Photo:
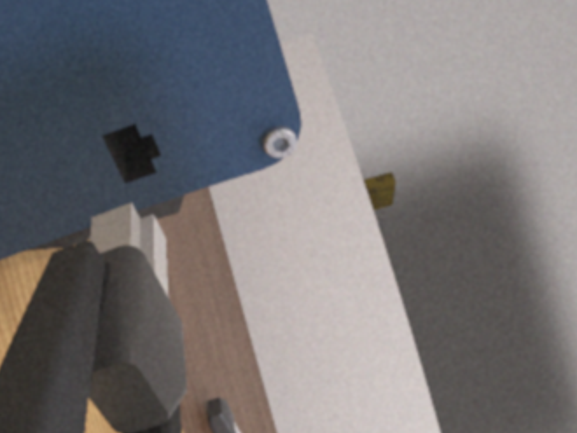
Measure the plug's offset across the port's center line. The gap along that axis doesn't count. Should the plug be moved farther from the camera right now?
Yes
